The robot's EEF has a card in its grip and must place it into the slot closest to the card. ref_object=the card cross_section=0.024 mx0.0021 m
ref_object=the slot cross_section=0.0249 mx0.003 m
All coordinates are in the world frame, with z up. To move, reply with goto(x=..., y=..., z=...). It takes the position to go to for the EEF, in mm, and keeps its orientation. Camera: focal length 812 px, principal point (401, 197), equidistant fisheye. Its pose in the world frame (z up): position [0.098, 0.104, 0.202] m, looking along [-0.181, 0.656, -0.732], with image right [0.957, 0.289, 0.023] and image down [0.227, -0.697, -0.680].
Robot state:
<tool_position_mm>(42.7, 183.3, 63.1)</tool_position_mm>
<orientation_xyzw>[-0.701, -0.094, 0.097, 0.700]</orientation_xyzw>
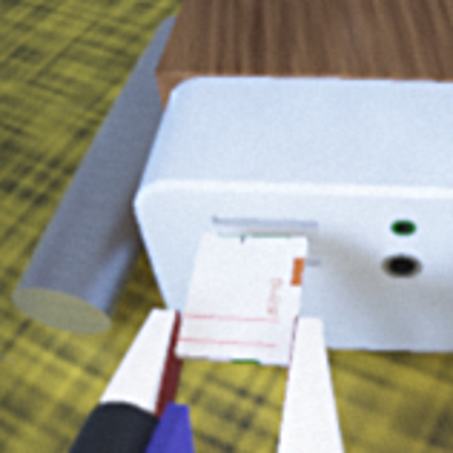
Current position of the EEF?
(42.7, 183.3, 63.1)
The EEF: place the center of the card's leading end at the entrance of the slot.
goto(x=42.3, y=189.3, z=61.6)
